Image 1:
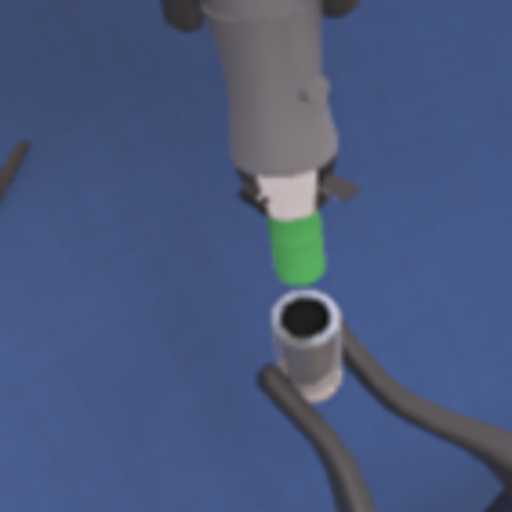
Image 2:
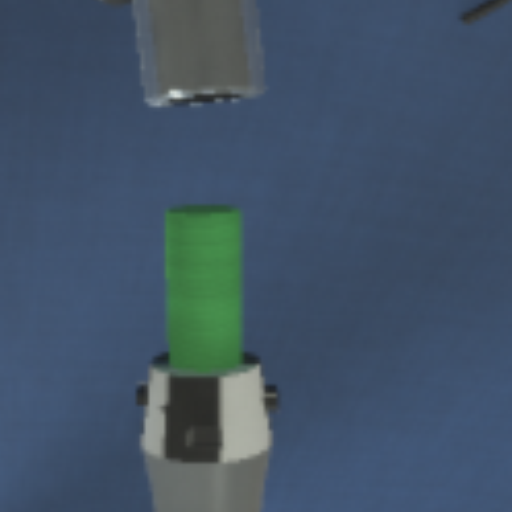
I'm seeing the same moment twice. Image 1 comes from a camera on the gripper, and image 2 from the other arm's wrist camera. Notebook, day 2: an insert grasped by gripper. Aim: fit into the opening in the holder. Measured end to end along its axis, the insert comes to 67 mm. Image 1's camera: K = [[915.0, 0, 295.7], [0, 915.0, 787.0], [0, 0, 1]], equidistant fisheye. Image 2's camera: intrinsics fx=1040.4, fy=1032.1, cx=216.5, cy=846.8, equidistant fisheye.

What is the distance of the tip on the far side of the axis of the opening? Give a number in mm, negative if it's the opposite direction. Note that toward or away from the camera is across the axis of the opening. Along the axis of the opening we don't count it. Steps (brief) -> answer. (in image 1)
Image 1: tip at (300, 268), opening at (305, 317)
Image 2: tip at (202, 209), opening at (205, 98)
Let g be the gap along the axis, d the offset away from image 1's camera, and s the offset to the right in image 1
s ≈ -0.2 mm
In image 1 it looks 8.1 mm out along the axis: 0.51 g + 0.86 d = 8.1
In image 2 it looks 12.0 mm out along the axis: 1.0 g + 0.07 d - 0.07 s = 12.0
Solving: g = 11.8 mm, d = 2.4 mm
Answer: 2.4

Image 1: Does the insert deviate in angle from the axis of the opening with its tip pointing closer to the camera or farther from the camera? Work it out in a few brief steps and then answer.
If it were straight, the insert would be seen about 34° from end-on
It's seen about 43° from end-on
Its rear end leans 43 - 34 = 9° farther from the camera, so its tip points closer to the camera
Answer: Closer

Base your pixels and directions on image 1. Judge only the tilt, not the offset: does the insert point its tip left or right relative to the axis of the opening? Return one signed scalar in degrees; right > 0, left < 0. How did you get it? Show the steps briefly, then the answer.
Tip at (300, 268)
50 mm back along its center line: (263, 8)
If it were straight, that would be at (281, 42)
The difference has a component of 15.7 px left
At about 8.79 px/mm, that's 15.7 / 8.79 = 1.8 mm
Its rear end leans asin(1.8 / 50) = 2° that way, so its tip points right
Answer: 2

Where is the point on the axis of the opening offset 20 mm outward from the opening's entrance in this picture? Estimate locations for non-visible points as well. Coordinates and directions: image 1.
(300, 252)

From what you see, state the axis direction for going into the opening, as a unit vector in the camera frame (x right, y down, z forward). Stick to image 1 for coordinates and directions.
[0.05, 0.03, 1.00]

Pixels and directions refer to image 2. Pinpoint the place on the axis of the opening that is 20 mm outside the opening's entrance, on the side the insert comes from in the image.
(225, 282)

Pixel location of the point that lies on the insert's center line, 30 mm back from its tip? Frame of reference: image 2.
(207, 465)

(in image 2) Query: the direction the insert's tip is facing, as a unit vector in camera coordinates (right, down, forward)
[-0.01, -0.73, -0.69]

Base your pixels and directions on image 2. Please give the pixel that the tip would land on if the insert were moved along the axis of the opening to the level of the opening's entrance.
(190, 101)

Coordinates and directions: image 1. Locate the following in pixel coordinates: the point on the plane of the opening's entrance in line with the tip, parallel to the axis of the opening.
(303, 306)

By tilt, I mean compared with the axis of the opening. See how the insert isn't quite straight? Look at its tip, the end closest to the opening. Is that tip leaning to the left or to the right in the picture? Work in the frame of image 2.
Right

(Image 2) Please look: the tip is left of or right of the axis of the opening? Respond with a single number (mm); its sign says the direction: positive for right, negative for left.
-1.5
